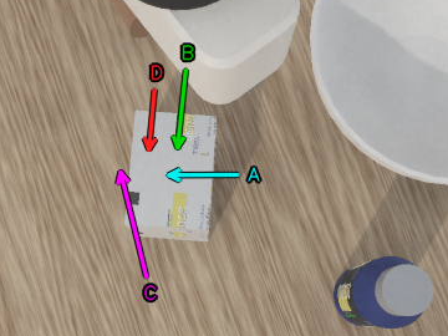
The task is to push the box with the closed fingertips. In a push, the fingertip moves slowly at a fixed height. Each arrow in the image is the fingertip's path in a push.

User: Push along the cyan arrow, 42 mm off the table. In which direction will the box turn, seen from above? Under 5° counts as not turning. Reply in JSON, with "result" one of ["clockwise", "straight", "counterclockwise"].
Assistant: {"result": "straight"}
